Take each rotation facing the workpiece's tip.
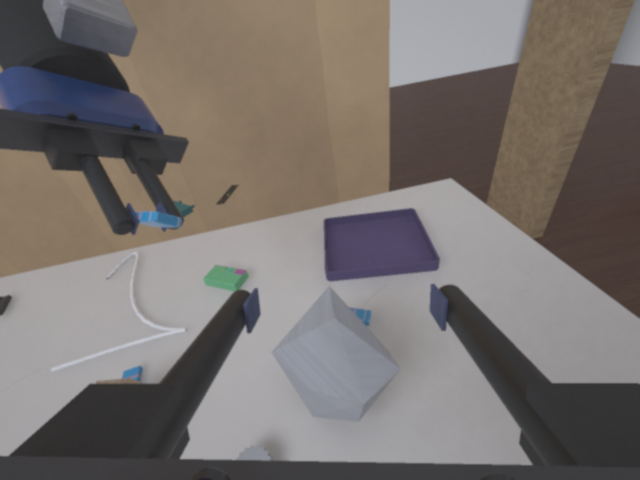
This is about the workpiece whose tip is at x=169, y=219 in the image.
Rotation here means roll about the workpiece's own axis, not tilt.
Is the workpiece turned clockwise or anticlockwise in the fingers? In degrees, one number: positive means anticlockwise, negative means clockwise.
-18

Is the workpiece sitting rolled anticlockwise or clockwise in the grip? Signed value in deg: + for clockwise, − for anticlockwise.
18
